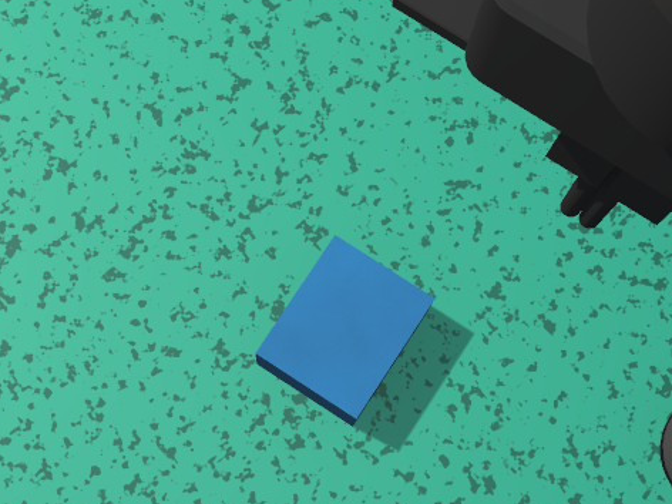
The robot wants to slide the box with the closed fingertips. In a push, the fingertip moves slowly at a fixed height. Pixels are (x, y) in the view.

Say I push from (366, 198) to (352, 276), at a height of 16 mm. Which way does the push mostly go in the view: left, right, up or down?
down

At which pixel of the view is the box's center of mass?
(344, 332)

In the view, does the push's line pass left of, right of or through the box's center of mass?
Through it

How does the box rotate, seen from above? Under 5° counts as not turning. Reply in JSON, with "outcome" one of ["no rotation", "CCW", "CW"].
{"outcome": "no rotation"}
